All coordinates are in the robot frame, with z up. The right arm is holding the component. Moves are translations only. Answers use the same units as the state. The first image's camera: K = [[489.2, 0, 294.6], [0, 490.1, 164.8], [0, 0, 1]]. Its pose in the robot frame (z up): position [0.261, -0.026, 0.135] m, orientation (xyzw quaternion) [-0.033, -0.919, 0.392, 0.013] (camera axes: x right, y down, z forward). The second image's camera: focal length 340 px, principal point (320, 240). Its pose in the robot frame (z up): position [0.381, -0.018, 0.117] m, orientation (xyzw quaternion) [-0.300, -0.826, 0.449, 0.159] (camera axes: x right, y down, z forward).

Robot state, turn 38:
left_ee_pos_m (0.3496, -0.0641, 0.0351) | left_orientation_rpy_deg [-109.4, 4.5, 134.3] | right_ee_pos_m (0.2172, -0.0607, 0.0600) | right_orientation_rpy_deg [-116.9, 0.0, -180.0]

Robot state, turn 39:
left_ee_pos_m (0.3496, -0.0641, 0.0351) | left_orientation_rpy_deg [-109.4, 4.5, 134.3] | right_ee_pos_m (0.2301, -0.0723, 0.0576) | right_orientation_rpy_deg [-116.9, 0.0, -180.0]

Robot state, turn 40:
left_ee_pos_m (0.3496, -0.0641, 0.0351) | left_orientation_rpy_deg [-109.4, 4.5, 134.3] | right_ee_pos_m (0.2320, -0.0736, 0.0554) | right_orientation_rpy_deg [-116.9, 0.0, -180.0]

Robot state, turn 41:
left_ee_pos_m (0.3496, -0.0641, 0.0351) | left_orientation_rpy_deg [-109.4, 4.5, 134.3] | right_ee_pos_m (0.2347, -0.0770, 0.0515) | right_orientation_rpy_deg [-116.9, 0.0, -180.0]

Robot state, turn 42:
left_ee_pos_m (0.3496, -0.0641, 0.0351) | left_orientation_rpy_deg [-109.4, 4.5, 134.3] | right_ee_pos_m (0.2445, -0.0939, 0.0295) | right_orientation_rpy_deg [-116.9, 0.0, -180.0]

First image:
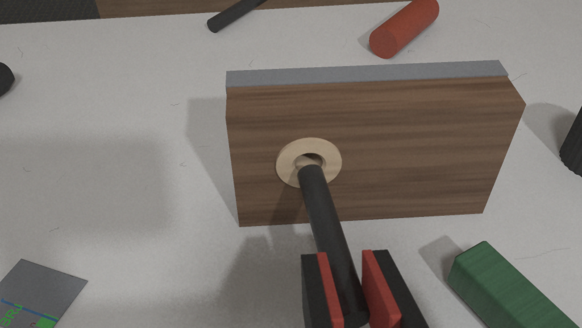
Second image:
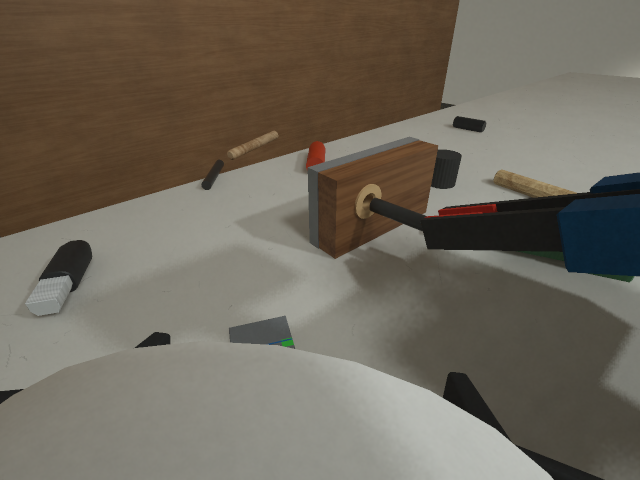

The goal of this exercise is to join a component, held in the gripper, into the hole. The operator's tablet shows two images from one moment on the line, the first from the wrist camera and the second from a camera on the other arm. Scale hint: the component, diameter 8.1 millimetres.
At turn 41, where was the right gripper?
(0.2347, -0.0770, 0.0515)

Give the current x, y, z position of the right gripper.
(0.2445, -0.0939, 0.0295)

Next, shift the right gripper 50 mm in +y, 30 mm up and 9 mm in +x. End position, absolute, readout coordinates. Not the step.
(0.2535, -0.0439, 0.0595)
